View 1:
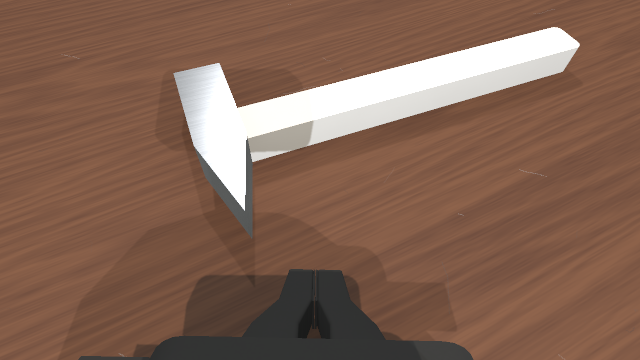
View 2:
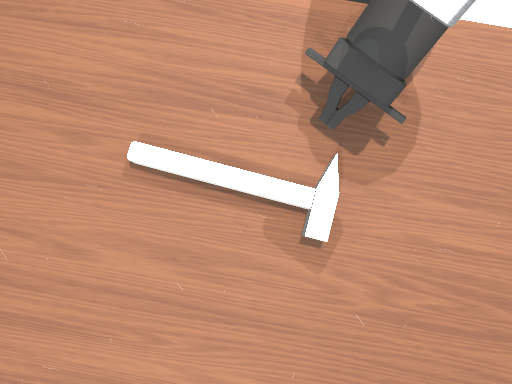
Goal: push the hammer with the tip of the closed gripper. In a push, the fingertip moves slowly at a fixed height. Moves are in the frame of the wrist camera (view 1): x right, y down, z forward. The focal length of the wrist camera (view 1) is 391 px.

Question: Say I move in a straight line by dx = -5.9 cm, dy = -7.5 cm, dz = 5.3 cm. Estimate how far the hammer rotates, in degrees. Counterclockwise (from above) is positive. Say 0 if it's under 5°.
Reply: -51

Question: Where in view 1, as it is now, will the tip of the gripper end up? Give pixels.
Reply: (199, 105)

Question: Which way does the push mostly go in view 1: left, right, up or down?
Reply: up
